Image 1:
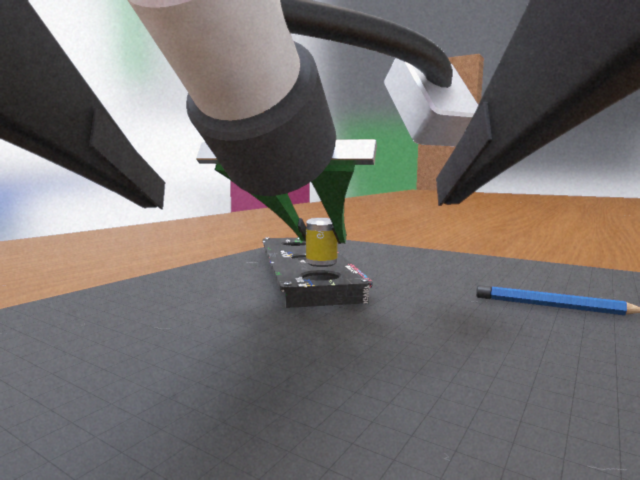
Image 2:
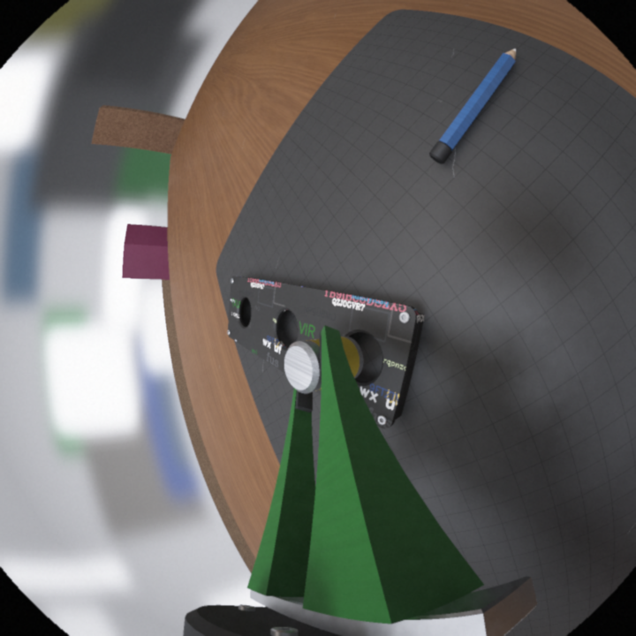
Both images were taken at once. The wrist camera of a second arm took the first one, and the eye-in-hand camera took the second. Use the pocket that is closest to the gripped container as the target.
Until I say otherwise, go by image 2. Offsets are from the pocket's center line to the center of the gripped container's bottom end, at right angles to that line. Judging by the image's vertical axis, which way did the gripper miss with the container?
Up
